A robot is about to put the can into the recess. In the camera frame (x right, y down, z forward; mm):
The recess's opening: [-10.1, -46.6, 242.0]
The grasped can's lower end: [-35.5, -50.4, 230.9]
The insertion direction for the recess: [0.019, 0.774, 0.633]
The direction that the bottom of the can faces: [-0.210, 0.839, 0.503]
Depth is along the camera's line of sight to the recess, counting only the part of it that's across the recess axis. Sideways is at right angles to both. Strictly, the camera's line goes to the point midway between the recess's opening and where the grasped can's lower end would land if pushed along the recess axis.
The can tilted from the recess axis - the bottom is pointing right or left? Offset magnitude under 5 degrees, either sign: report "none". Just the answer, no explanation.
Left
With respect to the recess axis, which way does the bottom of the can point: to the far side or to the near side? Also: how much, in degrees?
6.8 degrees to the near side
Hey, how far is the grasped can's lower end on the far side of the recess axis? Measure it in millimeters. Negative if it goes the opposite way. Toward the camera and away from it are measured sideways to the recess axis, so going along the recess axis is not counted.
-3
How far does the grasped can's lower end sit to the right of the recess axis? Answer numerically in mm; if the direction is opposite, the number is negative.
-26
